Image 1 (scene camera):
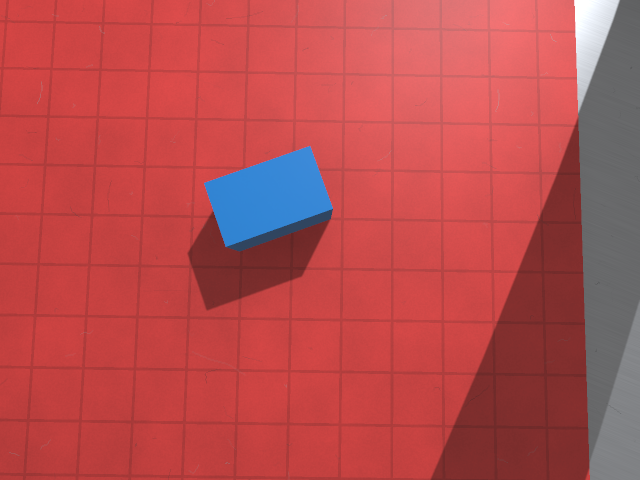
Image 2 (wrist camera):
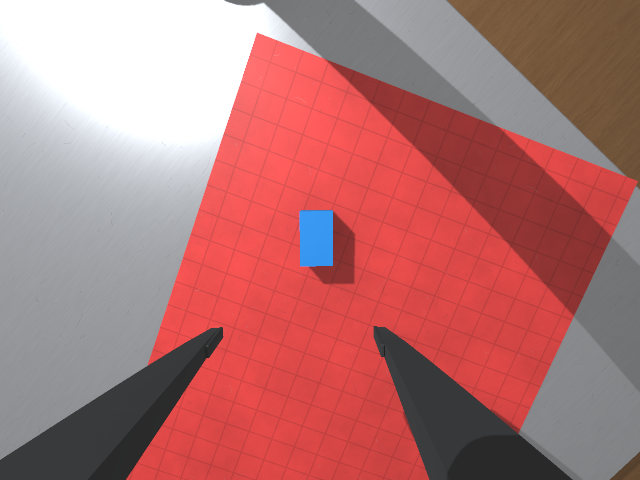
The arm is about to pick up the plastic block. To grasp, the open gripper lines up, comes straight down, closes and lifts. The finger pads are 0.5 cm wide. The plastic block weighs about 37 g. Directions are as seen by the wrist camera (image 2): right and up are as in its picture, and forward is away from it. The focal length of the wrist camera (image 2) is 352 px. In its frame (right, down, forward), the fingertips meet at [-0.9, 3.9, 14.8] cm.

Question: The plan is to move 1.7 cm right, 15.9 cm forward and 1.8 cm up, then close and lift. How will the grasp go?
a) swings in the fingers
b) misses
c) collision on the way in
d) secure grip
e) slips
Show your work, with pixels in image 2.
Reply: Open fingertips: [293, 263] and [365, 263]
Their height above the table: 2.0 cm
Way in: clear.
The fingers overlap it by 1.3 cm from their tips.
They meet a corner or a slope.
That's too steep for friction to hold.
Answer: e
